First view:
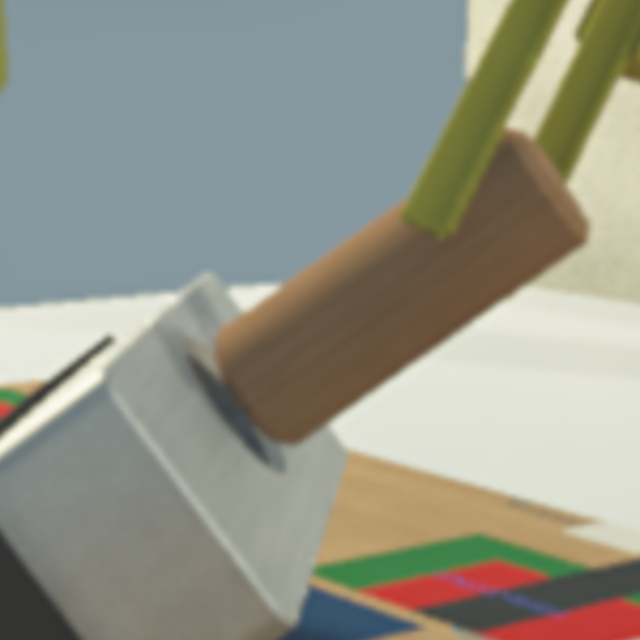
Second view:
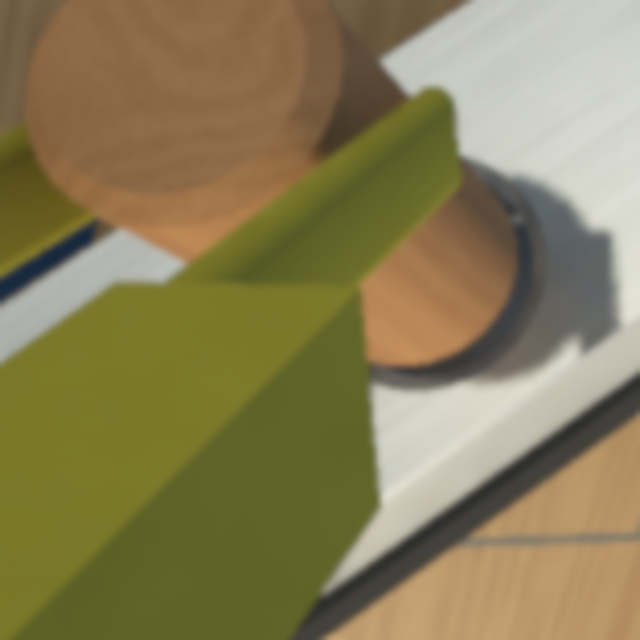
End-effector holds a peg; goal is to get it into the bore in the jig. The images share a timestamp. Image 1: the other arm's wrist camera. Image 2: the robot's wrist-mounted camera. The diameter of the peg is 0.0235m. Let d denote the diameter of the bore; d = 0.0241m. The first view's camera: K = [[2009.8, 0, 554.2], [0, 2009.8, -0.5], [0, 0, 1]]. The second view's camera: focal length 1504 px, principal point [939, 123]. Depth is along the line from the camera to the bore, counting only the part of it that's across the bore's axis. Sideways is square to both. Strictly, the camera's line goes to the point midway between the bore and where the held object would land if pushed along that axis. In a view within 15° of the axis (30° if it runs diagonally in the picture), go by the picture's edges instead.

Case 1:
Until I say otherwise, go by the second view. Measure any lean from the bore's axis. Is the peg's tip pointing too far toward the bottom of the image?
Yes
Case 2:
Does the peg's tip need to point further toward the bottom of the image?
No
